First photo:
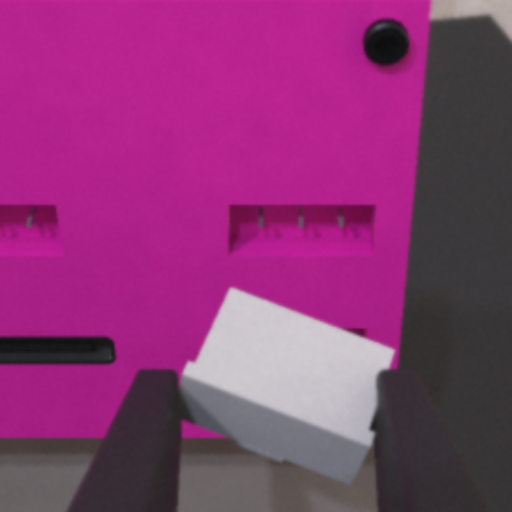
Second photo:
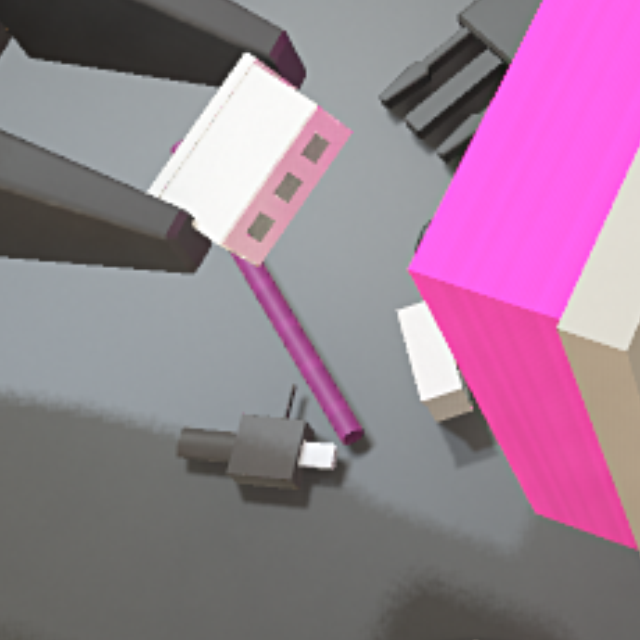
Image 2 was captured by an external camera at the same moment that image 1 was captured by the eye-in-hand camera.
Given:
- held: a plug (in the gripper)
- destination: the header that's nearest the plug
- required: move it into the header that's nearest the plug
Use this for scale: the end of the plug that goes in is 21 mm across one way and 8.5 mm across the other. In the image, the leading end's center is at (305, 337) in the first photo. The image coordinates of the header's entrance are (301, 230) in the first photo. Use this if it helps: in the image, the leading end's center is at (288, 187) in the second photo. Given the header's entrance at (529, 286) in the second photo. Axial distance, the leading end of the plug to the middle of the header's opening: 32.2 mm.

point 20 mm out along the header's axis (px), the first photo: (303, 316)
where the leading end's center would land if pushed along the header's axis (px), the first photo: (301, 193)
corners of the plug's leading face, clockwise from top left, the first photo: (231, 285), (395, 348), (376, 387), (220, 327)
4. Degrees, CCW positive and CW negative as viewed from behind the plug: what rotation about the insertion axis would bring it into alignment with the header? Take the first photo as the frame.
13°
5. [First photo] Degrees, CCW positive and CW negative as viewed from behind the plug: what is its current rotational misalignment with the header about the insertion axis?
-13°
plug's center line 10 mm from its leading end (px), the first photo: (281, 399)
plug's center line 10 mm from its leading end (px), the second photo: (238, 153)
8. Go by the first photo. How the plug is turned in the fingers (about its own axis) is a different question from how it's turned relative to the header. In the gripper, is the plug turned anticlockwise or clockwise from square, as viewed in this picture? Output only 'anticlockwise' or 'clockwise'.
clockwise
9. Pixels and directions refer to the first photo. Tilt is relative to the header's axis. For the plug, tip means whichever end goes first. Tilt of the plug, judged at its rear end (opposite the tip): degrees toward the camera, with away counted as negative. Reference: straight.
-9°
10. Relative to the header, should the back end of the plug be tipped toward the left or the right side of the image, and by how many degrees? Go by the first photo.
Toward the right side, 18 degrees
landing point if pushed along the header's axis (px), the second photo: (520, 262)
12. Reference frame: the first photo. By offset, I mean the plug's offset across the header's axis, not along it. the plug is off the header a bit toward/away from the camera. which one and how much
toward, 6.5 mm
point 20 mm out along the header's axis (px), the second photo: (386, 240)
